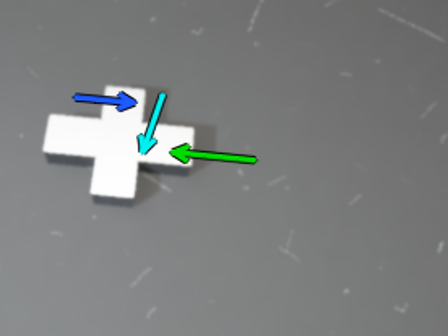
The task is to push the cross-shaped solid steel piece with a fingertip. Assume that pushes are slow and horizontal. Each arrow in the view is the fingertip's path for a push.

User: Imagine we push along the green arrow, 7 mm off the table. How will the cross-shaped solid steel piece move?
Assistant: It slides along with almost no turn.
